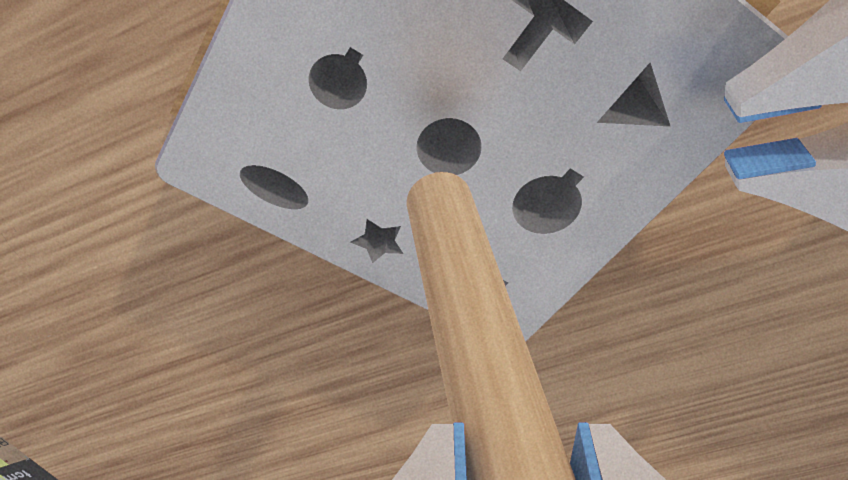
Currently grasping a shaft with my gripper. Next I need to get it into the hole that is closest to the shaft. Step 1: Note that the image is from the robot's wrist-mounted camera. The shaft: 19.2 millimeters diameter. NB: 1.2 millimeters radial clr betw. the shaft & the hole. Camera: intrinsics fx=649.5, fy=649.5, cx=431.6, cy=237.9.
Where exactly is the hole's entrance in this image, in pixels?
(449, 147)
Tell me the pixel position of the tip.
(437, 196)
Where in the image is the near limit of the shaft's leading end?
(437, 174)
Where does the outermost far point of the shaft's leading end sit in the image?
(438, 218)
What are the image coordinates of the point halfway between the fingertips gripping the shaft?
(517, 444)
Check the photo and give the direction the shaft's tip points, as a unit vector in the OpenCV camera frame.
[-0.15, -0.59, 0.80]
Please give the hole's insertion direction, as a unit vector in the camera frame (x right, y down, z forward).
[0.00, -0.59, 0.81]
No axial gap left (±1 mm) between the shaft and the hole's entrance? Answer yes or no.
No
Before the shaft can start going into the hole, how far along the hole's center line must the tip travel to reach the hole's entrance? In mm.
29.3 mm
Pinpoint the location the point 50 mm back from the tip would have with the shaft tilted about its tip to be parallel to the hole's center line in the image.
(439, 312)
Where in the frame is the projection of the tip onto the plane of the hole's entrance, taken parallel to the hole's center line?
(437, 149)
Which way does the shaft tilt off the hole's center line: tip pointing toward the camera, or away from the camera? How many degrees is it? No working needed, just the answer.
0 deg
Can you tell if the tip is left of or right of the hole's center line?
Left
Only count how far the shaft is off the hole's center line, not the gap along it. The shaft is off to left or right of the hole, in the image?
Left
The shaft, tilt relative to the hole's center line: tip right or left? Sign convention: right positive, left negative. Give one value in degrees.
-8
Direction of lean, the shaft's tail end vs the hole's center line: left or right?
Right
